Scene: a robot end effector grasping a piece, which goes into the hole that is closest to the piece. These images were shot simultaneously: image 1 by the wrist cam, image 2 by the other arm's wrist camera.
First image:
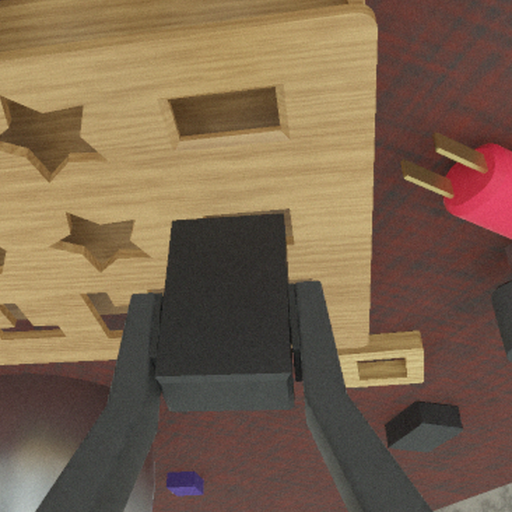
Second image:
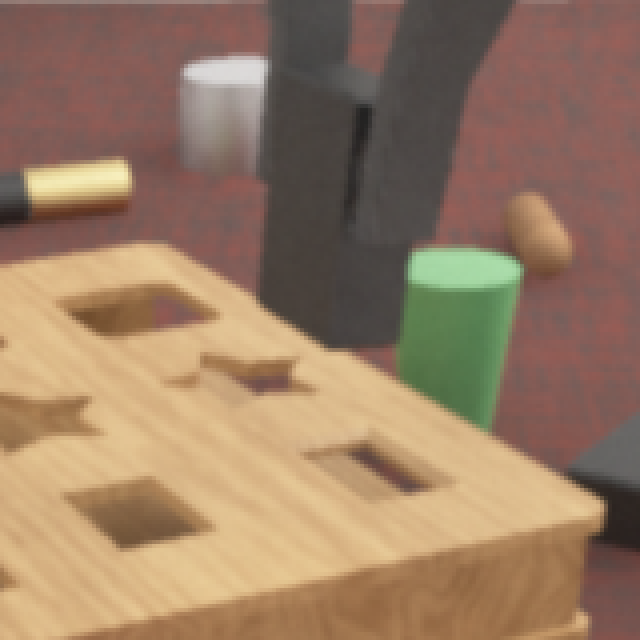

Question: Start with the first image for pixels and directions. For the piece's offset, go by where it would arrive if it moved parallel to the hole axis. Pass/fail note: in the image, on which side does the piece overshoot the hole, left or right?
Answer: Right
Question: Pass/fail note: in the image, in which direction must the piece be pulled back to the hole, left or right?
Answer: Left
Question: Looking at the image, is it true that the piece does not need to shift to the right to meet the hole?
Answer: Yes
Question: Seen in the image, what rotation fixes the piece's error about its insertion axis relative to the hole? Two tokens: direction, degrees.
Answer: anticlockwise 2
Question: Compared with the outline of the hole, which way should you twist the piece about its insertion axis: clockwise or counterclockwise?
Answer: Twist it counterclockwise.
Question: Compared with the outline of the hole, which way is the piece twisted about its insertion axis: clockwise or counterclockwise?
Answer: It's twisted clockwise.
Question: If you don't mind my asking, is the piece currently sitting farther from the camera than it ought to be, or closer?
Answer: farther
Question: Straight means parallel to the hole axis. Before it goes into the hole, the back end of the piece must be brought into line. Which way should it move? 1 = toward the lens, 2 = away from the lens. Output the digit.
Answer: 2
